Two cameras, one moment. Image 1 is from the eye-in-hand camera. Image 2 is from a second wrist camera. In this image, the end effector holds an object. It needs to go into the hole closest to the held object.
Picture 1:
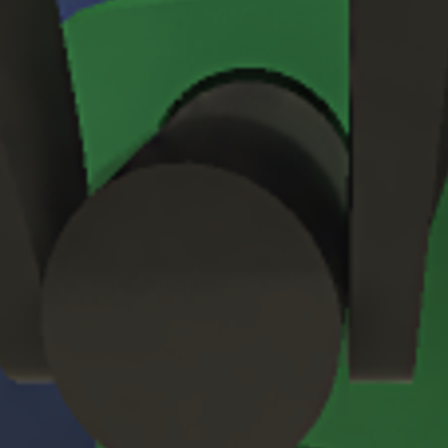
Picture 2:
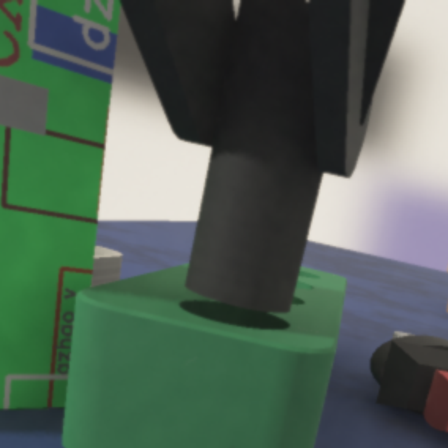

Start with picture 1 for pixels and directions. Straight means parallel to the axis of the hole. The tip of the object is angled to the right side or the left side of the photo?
It is angled to the right side.
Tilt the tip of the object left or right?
Left
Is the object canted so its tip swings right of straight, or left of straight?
Right
